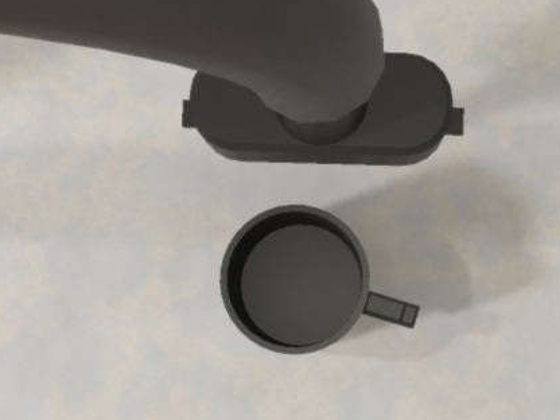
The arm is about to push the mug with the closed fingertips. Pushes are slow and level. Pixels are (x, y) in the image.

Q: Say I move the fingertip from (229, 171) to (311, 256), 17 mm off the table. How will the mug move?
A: It slides, and turns clockwise by about 20° (seen from above).
